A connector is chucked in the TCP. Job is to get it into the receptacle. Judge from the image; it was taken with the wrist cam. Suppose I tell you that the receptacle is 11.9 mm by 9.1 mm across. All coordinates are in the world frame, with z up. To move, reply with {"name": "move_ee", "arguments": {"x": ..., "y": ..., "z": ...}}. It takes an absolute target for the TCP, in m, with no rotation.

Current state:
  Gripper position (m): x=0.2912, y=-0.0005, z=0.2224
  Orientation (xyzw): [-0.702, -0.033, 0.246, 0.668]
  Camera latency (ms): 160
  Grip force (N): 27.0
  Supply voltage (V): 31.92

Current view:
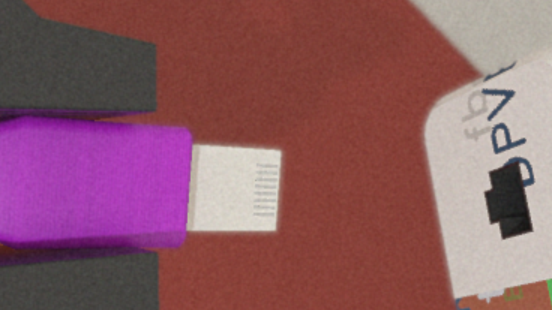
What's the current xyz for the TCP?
x=0.2912, y=-0.0005, z=0.2224

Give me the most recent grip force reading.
27.0 N
